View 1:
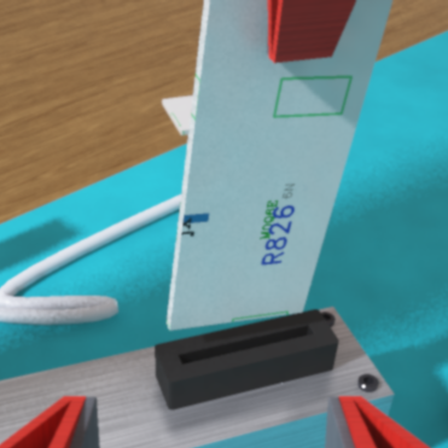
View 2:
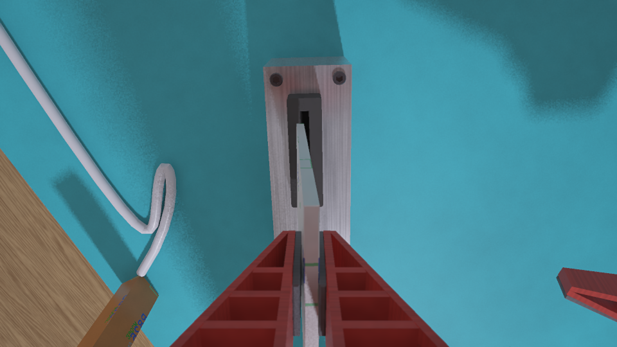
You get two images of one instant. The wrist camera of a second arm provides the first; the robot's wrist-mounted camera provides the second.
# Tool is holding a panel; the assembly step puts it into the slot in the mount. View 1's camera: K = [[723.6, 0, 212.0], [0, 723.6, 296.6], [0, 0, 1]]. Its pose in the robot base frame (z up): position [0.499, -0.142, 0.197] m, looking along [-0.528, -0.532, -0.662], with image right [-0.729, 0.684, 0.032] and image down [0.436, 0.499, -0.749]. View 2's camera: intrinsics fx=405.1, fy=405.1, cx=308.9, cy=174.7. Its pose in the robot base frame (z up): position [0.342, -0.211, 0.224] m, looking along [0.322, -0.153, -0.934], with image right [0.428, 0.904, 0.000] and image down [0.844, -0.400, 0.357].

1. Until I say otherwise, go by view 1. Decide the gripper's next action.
Swing the panel's back end 5 deg to the left, pivoting on its tip. Move the panel 4 mm to the right and 1 mm nearer to the camera. Then push it straight in.
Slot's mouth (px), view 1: [247, 343]
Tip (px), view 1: [236, 317]
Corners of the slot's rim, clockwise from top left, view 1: [178, 354], [308, 324], [314, 333], [182, 363]
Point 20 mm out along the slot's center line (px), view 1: [252, 289]
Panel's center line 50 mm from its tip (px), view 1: [268, 159]
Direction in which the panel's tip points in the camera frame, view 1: [-0.13, 0.73, 0.67]
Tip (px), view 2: [300, 168]
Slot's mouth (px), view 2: [305, 155]
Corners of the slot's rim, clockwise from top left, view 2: [300, 111], [308, 111], [311, 196], [302, 196]
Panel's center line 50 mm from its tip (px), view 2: [304, 211]
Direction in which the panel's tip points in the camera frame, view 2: [-0.04, -0.28, 0.96]
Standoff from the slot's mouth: 9 mm
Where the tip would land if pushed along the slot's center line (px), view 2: [300, 162]
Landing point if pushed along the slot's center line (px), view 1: [234, 340]
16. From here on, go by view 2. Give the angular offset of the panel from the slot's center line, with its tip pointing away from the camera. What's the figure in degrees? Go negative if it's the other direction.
5
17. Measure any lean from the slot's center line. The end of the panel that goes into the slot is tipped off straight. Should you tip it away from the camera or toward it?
toward
